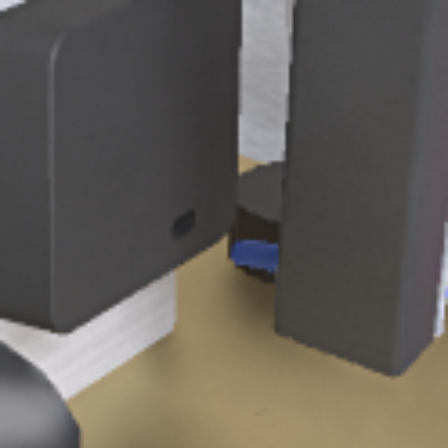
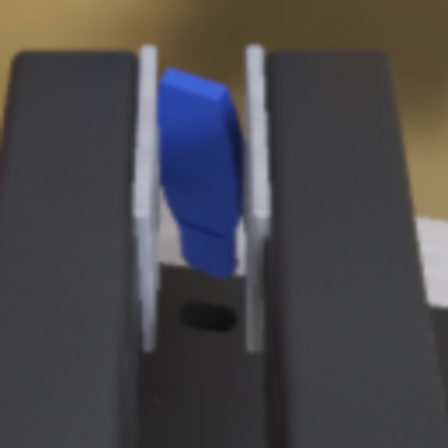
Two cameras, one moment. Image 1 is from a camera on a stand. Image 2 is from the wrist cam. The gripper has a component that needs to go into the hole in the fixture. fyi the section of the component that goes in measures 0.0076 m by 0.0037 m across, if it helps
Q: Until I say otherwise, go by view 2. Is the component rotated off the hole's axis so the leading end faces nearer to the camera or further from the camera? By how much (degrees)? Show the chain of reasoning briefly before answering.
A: If it were straight, the component would be seen about 31° from end-on
It's seen about 30° from end-on
Its rear end leans 31 - 30 = 1° nearer to the camera, so its leading end points further from the camera
Answer: Further, 1°

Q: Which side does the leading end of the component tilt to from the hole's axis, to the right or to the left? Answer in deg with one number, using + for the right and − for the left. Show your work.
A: Leading end at (210, 260)
30 mm back along its center line: (196, 121)
If it were straight, that would be at (204, 115)
The difference has a component of 8.2 px to the left
At about 9.38 px/mm, that's 8.2 / 9.38 = 0.9 mm
Its rear end leans asin(0.9 / 30) = 2° that way, so its leading end points to the right
Answer: +2

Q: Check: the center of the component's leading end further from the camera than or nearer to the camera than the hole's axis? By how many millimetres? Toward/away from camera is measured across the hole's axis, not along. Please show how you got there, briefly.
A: View 2: leading end at (210, 260), hole at (207, 316)
View 1: leading end at (242, 251), hole at (183, 225)
Let g be the gap along the axis, d the offset away from view 2's camera, and s the offset to the right in view 2
s ≈ 0.6 mm
In view 2 it looks 7.0 mm out along the axis: 0.48 g + 0.88 d = 7.0
In view 1 it looks 10.0 mm out along the axis: 0.89 g + 0.28 d - 0.37 s = 10.0
Solving: g = 10.8 mm, d = 2.0 mm
Answer: Further, 2.0 mm

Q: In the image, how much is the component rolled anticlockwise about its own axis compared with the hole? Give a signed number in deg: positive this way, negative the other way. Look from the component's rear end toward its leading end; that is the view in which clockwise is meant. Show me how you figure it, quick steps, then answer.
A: Across its leading end, its midline runs from (183, 250) to (237, 270)
Matched to the hole, that would run from (181, 256) to (239, 264)
So it's rolled about 14° clockwise
Answer: -14

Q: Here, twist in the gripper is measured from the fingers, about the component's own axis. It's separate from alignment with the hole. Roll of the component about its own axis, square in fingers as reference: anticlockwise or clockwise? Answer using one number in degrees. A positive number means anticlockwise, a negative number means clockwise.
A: -25

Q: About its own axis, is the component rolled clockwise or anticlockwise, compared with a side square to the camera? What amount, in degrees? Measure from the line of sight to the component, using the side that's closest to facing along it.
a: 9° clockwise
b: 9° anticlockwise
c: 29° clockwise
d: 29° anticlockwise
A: c
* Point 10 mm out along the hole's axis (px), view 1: (238, 237)
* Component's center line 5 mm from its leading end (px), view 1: (270, 256)
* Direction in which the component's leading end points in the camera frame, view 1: [-0.93, -0.19, 0.32]
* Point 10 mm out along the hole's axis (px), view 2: (206, 278)
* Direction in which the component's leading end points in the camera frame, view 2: [0.05, 0.59, 0.80]
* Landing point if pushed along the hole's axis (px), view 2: (211, 302)
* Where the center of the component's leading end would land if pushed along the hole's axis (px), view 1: (183, 237)
